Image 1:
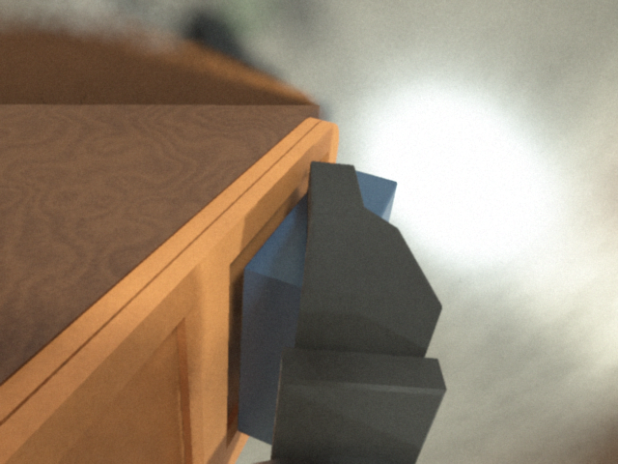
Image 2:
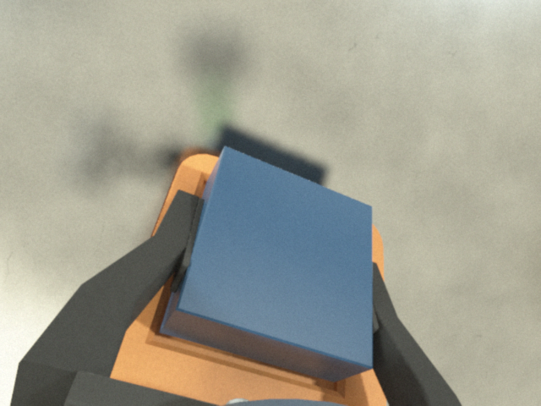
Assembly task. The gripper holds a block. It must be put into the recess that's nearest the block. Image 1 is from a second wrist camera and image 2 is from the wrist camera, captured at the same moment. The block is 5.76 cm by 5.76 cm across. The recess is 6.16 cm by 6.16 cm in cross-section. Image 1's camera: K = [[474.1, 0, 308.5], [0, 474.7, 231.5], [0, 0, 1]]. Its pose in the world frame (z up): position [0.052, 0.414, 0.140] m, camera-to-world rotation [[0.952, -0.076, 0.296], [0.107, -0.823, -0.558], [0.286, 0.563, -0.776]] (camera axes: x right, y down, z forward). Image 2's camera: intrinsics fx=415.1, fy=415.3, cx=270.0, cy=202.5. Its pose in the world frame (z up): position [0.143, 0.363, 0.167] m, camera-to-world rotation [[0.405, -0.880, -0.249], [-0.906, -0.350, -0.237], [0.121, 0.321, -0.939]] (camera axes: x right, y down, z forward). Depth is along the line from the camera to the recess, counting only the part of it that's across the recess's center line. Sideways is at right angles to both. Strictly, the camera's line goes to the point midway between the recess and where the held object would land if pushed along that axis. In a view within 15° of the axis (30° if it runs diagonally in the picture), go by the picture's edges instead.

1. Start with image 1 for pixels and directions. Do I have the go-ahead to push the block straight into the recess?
Yes. It's lined up and straight, so slide it straight in.
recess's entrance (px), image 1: (281, 290)
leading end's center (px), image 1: (285, 290)
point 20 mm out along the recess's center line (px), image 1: (345, 312)
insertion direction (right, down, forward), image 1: [-0.93, -0.28, 0.23]
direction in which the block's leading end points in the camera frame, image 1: [-0.93, -0.28, 0.23]
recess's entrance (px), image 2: (267, 275)
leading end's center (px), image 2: (265, 274)
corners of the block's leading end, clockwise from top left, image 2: (206, 181), (341, 233), (333, 382), (158, 332)
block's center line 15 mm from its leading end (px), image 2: (283, 256)
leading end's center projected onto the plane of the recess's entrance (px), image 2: (264, 276)
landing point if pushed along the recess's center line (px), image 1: (280, 288)
